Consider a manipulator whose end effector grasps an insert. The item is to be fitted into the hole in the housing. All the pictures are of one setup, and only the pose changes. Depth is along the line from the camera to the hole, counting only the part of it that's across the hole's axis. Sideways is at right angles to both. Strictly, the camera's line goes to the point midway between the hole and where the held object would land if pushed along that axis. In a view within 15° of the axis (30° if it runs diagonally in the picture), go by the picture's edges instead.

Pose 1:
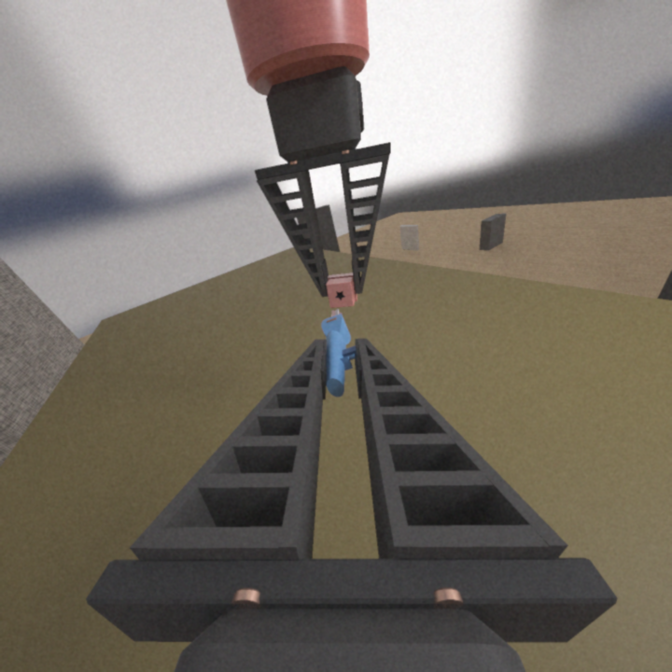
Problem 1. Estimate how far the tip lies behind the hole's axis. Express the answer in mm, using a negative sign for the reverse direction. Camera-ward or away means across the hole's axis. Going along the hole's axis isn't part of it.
4.3
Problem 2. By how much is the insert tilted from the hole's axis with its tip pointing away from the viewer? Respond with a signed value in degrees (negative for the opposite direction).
4
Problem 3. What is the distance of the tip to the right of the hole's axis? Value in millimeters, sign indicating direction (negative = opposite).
2.2
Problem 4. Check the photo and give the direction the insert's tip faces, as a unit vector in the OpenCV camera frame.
[0.01, -0.46, 0.89]

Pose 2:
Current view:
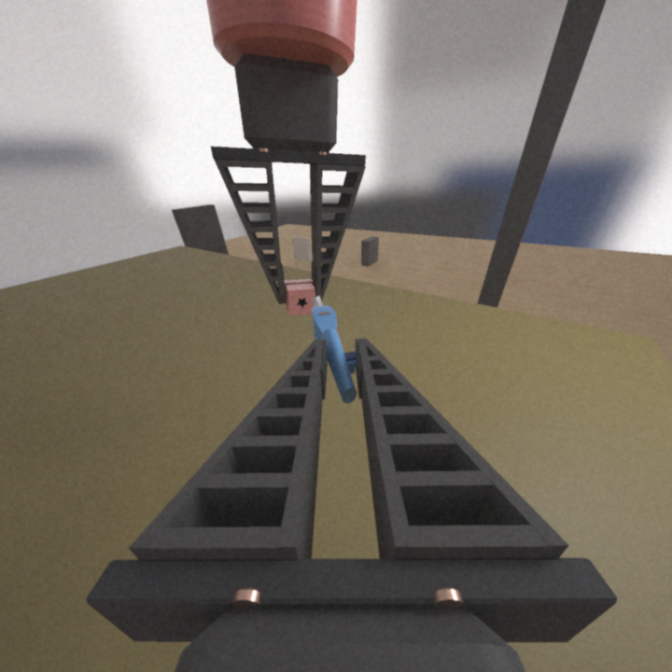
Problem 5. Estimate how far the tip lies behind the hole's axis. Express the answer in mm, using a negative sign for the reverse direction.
-2.6
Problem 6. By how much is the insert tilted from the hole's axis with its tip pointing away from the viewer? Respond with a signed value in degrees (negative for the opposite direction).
-10
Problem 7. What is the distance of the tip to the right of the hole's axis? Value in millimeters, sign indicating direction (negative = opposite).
9.9
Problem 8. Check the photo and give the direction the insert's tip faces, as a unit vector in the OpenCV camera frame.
[-0.24, -0.61, 0.76]

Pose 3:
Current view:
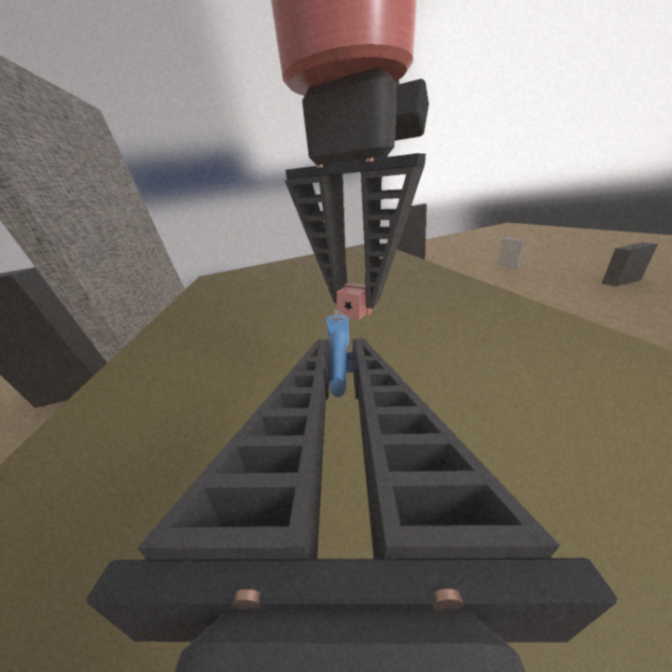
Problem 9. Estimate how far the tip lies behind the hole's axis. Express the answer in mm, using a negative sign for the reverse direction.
0.0
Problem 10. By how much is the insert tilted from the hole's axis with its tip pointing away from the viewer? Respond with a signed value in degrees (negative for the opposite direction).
22
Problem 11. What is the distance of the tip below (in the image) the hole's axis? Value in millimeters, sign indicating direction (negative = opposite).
0.0
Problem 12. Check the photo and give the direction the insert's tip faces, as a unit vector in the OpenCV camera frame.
[0.01, -0.46, 0.89]
